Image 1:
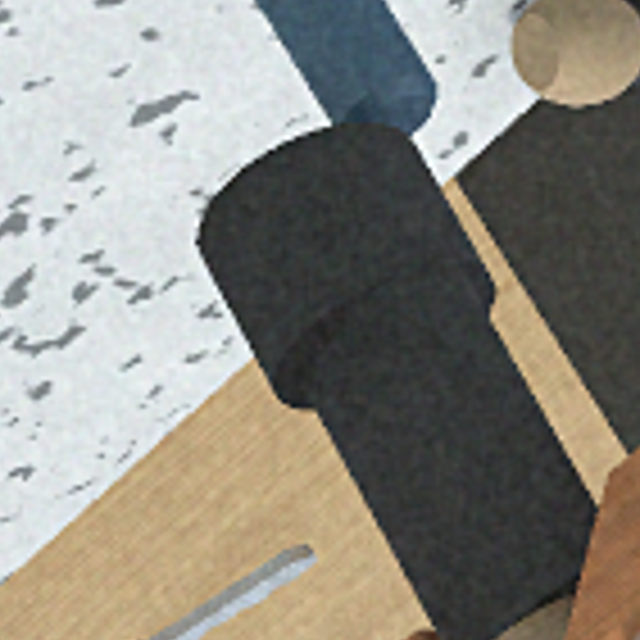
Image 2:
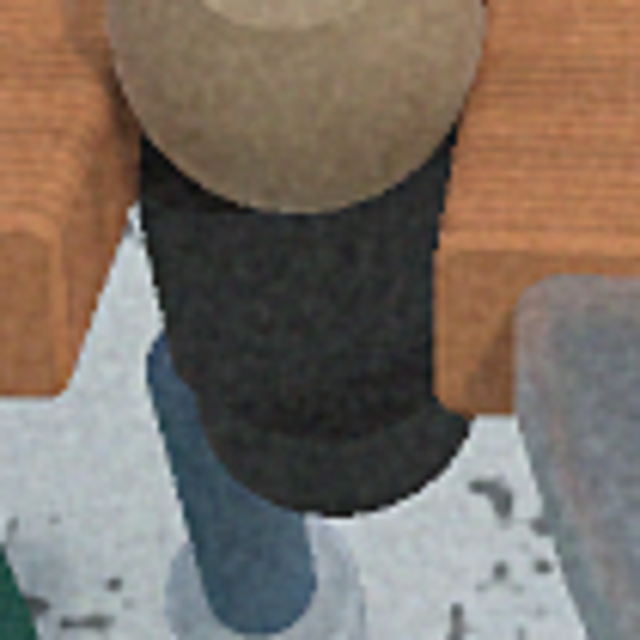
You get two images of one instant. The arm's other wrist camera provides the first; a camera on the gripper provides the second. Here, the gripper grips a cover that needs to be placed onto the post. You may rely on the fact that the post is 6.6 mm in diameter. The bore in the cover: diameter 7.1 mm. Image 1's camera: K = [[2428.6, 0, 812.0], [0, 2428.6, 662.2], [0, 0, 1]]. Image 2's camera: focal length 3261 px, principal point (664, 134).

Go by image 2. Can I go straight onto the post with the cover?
Not yet. Tilt the cover's tail end 2.4 deg farther from the camera, pivoting on its leading end. Move the cover 6.1 mm left and 3.1 mm farther from the camera. Then slide it straight on.
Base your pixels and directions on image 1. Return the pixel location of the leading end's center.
(306, 196)
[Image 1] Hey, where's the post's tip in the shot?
(396, 122)
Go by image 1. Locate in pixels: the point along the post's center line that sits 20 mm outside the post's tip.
(568, 397)
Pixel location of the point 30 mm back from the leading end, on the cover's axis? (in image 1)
(544, 623)
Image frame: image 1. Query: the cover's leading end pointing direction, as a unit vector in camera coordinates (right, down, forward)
[-0.49, -0.84, 0.23]
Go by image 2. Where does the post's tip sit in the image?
(208, 359)
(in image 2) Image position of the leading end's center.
(338, 385)
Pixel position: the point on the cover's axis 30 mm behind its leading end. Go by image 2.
(307, 109)
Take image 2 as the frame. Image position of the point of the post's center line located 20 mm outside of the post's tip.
(164, 169)
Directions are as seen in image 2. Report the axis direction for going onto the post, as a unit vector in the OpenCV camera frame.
[-0.02, 0.49, 0.87]
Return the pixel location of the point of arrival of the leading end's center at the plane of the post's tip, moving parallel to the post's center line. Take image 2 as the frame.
(339, 389)
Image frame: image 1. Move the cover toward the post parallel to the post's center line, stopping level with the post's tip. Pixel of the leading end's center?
(303, 190)
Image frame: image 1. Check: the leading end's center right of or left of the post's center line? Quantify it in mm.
left, 6.7 mm
